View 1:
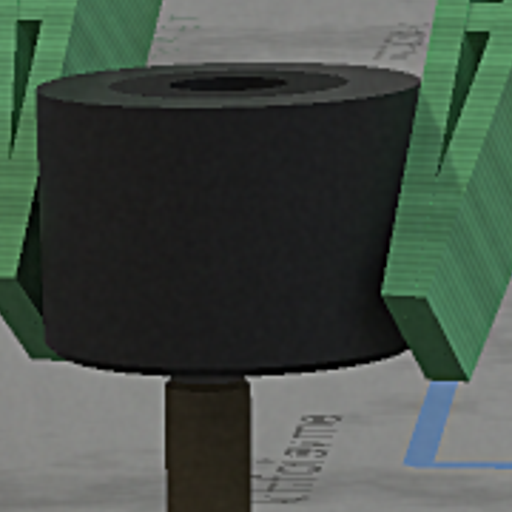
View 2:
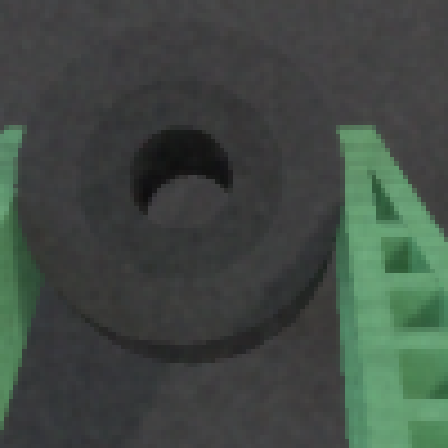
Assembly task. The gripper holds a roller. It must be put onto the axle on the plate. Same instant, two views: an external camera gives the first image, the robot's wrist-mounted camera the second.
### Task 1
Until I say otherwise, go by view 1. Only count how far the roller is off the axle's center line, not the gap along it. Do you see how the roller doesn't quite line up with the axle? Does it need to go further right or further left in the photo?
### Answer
It needs to go further left.
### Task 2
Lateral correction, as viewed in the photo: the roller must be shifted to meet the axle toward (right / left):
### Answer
Left
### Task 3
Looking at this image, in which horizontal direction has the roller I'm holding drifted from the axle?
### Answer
To the right.
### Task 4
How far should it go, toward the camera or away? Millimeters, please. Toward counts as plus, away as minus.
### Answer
-6.0 mm
